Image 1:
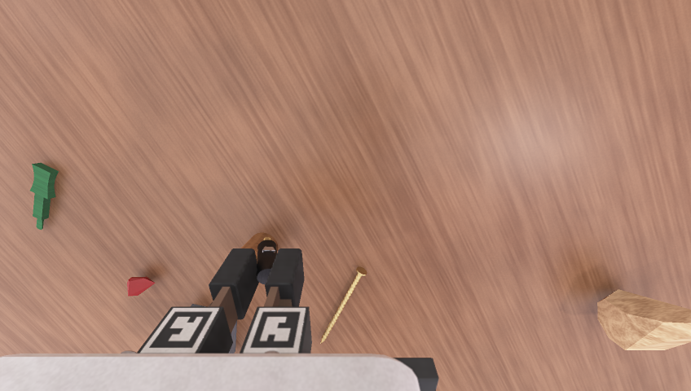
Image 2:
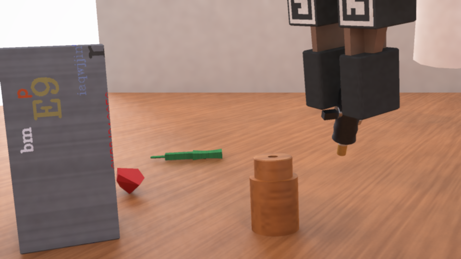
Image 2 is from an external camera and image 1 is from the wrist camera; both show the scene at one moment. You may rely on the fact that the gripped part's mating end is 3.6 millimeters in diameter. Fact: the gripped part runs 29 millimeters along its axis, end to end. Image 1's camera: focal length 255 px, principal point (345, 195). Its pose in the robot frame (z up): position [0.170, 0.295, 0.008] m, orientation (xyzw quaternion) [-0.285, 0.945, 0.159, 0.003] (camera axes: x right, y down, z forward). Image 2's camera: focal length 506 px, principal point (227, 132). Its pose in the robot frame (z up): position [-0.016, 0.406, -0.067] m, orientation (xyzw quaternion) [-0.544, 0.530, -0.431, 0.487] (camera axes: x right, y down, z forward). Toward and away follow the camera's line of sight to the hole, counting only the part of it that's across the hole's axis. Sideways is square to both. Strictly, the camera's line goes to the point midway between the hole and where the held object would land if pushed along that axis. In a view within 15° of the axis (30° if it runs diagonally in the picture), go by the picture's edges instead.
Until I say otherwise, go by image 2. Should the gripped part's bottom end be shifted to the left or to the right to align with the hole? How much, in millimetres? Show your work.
Tip at (341, 153), hole at (272, 156)
Gap along the axis ≈ 0.8 mm
Pushed straight in, it lands at (341, 155)
Its miss has a component of 68.5 px to the right
Scale that way ≈ 2.55 px/mm
Offset = 68.5 / 2.55 = 26.9 mm
Answer: left, 26.9 mm
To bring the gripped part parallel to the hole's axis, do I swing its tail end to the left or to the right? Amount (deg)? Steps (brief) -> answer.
Tip at (341, 153)
10 mm back along its center line: (344, 131)
If it were straight, that would be at (340, 128)
The difference has a component of 3.2 px to the right
At about 2.65 px/mm, that's 3.2 / 2.65 = 1.2 mm
Its tail end leans asin(1.2 / 10) = 7° that way, so its tip points to the left
Answer: left, 7°
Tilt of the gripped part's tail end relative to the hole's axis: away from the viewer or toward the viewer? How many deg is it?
toward, 22°
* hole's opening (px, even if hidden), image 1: (242, 271)
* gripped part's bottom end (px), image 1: (267, 239)
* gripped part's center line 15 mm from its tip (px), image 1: (267, 257)
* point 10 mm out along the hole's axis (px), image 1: (233, 283)
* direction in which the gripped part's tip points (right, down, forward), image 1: [-0.27, -0.41, 0.87]
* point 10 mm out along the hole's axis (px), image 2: (272, 131)
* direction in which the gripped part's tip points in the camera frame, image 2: [-0.02, 0.86, 0.52]
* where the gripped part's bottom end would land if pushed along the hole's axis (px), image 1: (267, 238)
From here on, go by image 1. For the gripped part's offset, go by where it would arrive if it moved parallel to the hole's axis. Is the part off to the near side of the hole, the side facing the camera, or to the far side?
near
